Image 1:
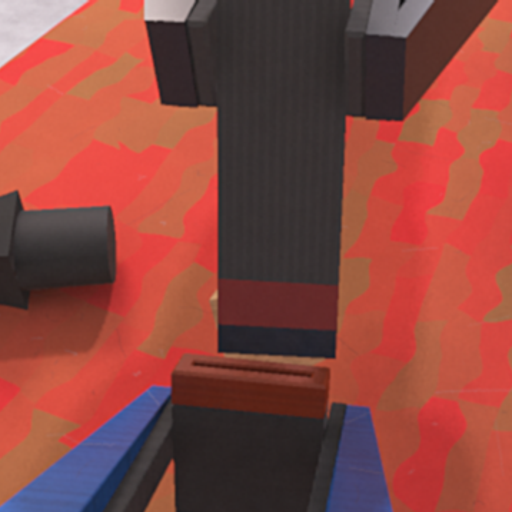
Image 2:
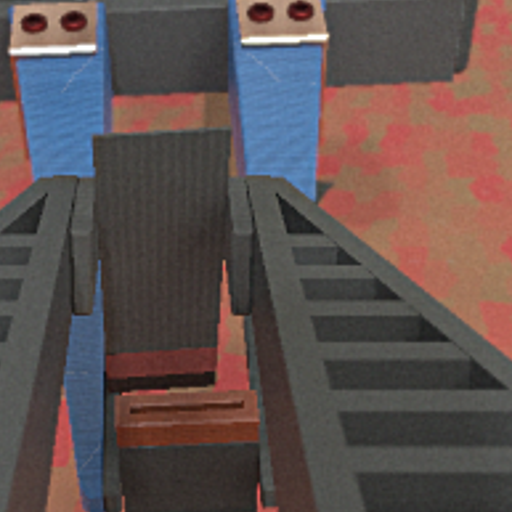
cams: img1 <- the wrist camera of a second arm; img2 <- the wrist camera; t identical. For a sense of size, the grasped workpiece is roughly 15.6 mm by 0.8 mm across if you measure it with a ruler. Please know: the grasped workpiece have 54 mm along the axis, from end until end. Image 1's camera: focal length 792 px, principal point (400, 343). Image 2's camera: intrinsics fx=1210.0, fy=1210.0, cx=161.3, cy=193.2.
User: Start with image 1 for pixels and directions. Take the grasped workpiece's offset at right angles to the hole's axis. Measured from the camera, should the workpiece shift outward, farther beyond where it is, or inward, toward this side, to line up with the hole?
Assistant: Outward
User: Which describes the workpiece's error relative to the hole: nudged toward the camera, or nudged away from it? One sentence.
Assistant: It's nudged toward the camera.
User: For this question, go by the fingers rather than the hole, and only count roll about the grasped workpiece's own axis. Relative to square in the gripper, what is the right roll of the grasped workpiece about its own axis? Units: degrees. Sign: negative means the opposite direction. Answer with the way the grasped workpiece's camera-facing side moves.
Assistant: +4.6
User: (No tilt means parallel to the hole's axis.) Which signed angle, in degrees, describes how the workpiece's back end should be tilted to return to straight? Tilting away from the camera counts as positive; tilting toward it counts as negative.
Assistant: -8.5°
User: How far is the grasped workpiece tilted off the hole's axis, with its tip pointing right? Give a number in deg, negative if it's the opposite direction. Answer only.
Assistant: +0.6
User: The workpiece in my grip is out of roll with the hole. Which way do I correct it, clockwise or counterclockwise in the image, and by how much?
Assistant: Clockwise, by 3.0°.
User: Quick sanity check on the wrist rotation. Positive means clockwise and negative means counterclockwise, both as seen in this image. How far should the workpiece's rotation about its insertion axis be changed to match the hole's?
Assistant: 3.0°
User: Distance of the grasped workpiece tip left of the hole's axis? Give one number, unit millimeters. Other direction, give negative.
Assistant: -3
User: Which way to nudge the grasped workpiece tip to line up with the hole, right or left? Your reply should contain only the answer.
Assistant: Left
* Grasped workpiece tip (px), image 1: (277, 355)
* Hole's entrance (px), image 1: (252, 368)
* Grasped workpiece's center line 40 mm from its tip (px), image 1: (283, 33)
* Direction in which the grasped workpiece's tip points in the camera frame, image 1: [-0.06, 0.95, 0.30]
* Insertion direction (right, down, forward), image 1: [-0.10, 0.90, 0.43]
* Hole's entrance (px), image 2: (186, 406)
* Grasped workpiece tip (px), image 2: (161, 387)
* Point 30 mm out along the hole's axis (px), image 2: (180, 258)
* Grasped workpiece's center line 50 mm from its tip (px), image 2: (161, 153)
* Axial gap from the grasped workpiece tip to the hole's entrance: 3 mm
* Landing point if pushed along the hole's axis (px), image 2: (162, 400)
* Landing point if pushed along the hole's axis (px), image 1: (276, 375)
